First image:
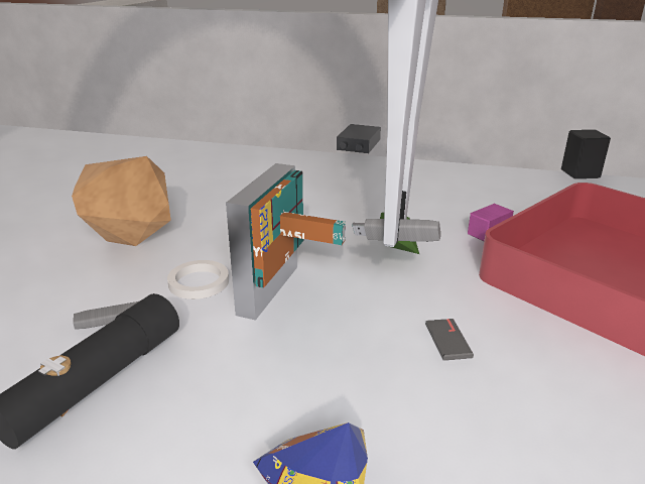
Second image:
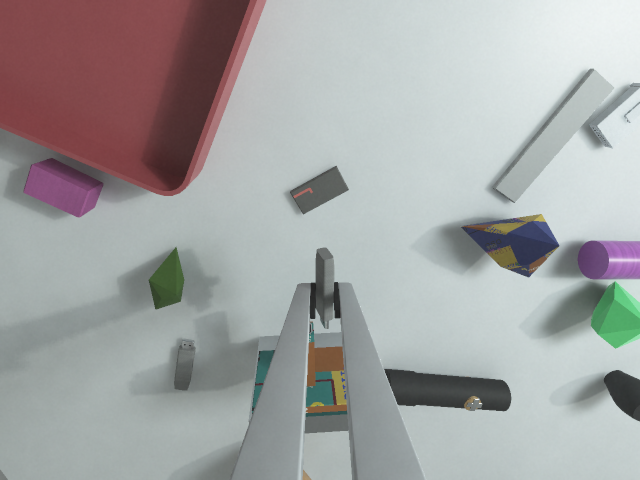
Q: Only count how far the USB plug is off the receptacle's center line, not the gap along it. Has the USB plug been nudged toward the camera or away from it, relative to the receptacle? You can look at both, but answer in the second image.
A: Toward it
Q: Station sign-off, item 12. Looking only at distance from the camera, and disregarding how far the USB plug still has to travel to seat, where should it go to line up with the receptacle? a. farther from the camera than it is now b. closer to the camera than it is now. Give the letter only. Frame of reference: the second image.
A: a
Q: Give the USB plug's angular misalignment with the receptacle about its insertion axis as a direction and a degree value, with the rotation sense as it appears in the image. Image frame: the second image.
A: anticlockwise 17.9 deg
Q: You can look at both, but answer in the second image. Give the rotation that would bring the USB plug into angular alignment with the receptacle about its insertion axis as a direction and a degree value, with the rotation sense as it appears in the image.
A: clockwise 17.9 deg
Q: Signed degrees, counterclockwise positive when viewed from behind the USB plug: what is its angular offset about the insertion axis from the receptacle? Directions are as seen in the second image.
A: +17.9
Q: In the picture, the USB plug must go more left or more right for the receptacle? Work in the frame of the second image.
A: More left
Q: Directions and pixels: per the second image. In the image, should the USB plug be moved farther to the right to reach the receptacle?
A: No
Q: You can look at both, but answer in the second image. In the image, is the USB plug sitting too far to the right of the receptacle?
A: Yes
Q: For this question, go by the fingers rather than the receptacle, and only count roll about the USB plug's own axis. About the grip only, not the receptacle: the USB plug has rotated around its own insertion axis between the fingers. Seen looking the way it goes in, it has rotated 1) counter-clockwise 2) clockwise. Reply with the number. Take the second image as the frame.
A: 1
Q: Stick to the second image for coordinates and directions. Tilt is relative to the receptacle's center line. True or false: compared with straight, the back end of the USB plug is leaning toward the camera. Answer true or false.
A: true
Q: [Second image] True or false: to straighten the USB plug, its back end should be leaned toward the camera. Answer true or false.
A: false
